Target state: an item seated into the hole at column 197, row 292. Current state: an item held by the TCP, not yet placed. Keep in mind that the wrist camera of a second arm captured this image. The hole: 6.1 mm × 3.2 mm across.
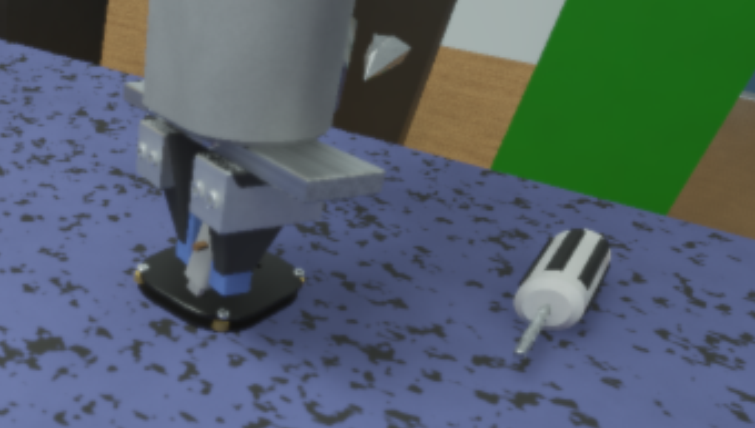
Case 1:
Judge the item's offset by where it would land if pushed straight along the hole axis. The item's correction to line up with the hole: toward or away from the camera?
Away
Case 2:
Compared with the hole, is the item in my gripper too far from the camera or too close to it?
It's too close to the camera.
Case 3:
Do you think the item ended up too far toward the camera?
Yes
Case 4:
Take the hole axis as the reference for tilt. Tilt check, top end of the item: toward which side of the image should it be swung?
Left
